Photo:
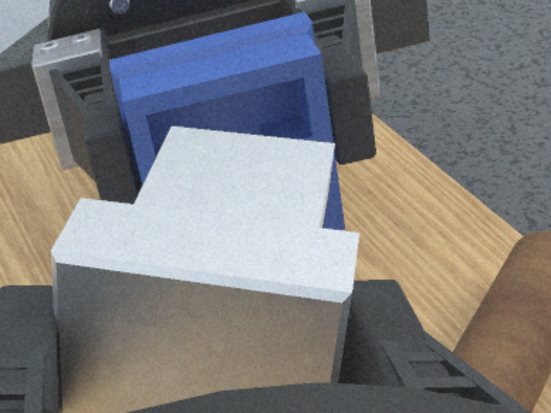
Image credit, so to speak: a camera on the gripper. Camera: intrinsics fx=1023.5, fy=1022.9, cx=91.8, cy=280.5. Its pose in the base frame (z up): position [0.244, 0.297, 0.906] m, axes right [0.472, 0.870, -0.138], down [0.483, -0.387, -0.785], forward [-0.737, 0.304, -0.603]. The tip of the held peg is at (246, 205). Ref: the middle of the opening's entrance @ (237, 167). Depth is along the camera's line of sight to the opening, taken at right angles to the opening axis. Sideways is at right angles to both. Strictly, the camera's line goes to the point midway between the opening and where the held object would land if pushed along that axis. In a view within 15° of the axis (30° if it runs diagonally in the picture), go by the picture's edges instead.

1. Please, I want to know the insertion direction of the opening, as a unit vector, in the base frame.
[-0.89, 0.44, -0.12]

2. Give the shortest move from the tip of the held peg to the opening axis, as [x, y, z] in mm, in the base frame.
[1.6, 1.6, -5.7]

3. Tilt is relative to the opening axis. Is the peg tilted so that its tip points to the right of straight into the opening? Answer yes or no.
yes

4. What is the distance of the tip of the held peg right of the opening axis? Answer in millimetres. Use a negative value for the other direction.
-0.8

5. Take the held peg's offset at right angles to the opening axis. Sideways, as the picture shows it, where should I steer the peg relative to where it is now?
Further right

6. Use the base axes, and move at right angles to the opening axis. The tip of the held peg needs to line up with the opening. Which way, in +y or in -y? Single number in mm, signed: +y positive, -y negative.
1.6

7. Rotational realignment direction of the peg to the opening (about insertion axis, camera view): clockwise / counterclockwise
counterclockwise

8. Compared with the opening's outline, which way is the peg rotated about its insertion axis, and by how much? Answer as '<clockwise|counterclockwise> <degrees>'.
clockwise 13

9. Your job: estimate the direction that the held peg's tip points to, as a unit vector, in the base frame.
[-0.72, 0.69, -0.08]

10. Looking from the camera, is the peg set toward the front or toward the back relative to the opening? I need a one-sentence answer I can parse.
It is set toward the front.

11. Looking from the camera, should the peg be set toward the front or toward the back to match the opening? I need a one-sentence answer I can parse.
It should be set toward the back.

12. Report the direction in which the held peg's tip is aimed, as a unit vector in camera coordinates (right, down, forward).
[0.27, -0.55, 0.79]

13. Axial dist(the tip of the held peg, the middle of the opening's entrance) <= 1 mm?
No

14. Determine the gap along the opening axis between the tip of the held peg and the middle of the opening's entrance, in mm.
28.0 mm

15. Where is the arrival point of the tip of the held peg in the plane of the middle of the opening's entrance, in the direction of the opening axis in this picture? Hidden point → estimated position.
(225, 143)
